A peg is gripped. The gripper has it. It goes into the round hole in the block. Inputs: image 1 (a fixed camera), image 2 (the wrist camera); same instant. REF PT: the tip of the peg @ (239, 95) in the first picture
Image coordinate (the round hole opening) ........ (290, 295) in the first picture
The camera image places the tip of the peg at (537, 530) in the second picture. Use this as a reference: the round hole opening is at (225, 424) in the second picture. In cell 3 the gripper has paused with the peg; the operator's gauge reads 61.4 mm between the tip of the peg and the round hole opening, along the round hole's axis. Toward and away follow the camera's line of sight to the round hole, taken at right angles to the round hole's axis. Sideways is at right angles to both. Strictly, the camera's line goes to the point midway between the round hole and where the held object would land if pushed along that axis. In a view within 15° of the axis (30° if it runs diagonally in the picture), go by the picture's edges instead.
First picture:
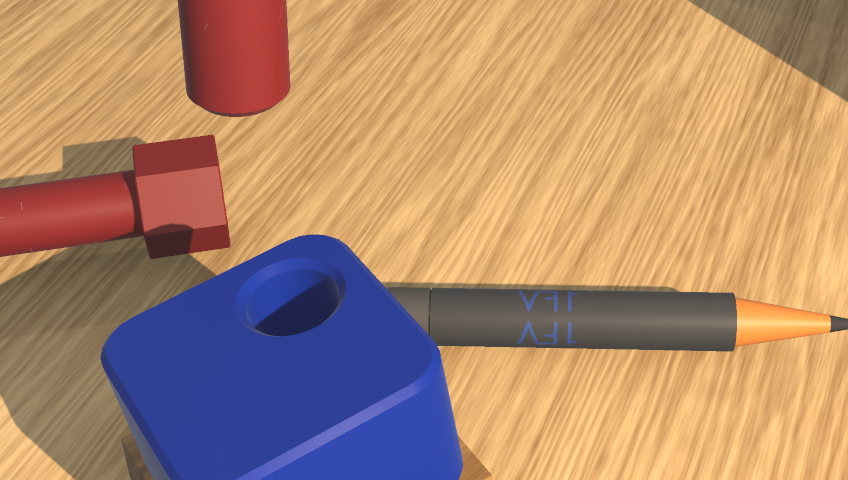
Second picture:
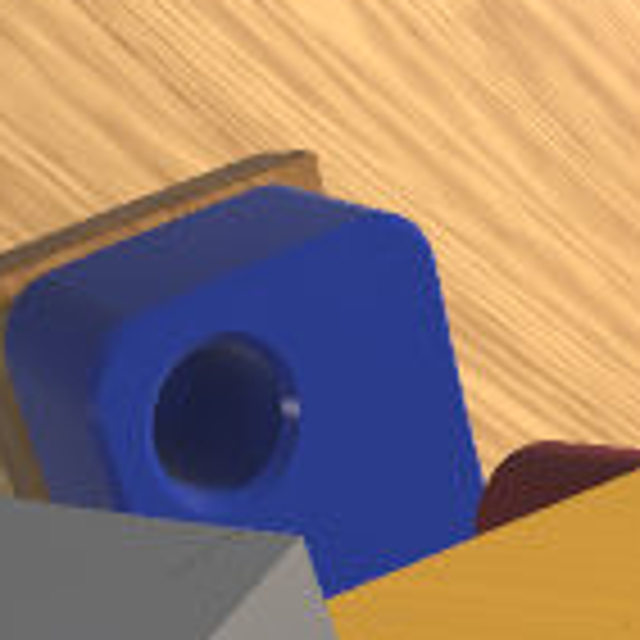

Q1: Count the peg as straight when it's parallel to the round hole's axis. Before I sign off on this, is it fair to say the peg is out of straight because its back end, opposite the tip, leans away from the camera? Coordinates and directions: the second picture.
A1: No
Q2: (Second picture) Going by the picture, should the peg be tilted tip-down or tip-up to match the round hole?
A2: tip-up
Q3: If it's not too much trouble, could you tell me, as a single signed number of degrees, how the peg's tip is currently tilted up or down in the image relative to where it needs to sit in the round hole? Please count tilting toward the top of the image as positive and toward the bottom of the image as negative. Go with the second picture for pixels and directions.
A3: -8°
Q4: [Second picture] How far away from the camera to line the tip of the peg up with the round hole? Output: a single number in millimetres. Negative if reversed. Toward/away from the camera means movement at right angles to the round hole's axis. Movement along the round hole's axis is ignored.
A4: -5.7
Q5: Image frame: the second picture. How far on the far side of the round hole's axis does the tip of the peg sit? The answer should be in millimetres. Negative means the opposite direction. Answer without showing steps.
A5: 5.7
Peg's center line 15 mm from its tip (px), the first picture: (234, 27)
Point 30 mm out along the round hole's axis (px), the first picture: (261, 196)
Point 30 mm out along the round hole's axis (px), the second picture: (334, 483)
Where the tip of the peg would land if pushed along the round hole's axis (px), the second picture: (269, 405)
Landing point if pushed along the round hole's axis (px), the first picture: (303, 314)
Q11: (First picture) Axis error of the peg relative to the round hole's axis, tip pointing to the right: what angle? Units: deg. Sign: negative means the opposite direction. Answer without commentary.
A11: -11
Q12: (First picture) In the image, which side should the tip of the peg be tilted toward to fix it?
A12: Right
